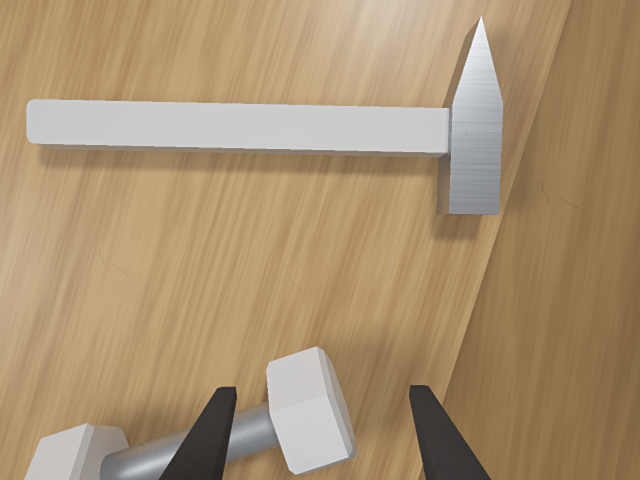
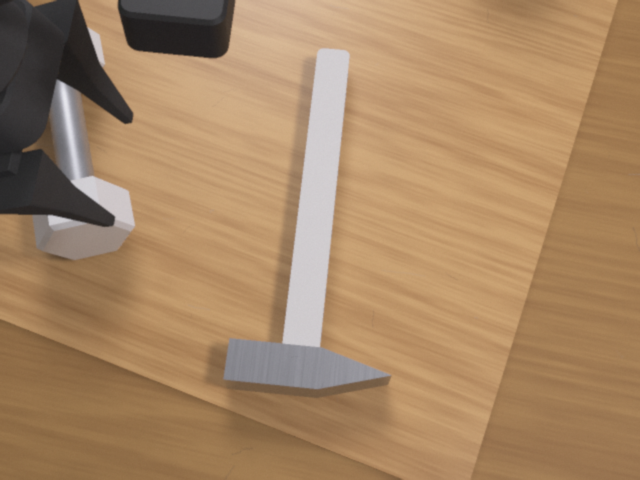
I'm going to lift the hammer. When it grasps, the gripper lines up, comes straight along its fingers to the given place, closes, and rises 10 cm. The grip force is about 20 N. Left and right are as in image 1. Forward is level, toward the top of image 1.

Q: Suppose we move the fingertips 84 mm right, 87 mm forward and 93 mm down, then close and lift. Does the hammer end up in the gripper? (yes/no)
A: yes

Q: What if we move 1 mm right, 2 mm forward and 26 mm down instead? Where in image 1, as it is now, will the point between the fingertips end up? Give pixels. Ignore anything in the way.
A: (324, 362)

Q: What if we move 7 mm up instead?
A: (323, 398)

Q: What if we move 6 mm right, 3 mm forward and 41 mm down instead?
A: (337, 349)
